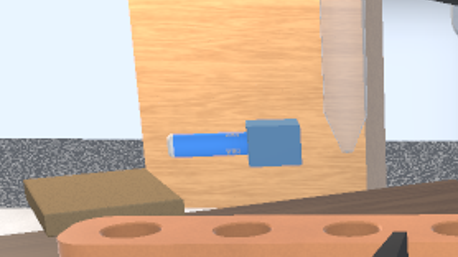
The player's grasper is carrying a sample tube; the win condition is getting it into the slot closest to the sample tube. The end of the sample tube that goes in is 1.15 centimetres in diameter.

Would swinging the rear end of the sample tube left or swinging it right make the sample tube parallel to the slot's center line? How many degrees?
0°
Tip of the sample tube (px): [347, 151]
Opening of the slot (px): [352, 228]
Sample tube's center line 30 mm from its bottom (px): [343, 37]
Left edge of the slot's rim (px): [324, 229]
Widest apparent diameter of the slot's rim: 56 px
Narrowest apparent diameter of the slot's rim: 15 px
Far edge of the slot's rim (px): [352, 221]
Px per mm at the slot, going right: 3.7
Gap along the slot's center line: 2.1 cm
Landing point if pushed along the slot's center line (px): [350, 225]
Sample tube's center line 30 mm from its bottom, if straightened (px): [343, 37]
